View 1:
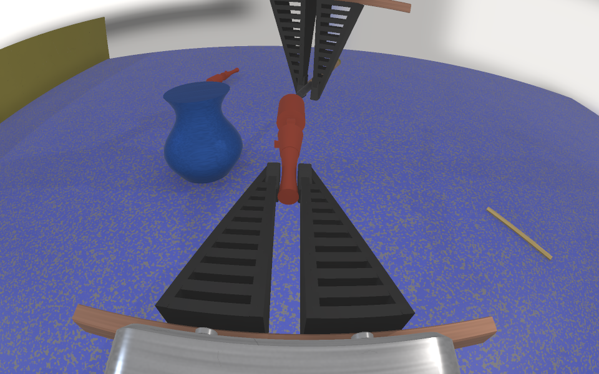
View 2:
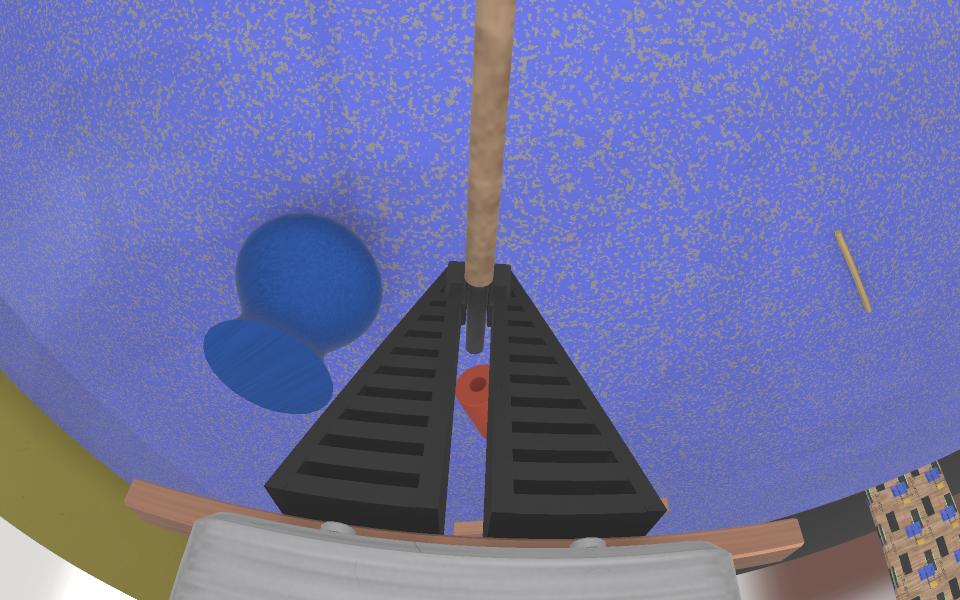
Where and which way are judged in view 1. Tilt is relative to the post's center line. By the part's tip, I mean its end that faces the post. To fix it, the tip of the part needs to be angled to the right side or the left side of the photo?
It needs to be angled to the right side.
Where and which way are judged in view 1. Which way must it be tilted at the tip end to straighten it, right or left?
right
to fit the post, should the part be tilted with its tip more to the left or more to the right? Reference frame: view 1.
right
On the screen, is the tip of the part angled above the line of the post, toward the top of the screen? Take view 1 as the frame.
Yes
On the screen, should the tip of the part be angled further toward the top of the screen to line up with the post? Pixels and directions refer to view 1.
No
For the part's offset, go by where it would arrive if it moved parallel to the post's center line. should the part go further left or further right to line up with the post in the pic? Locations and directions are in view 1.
further left
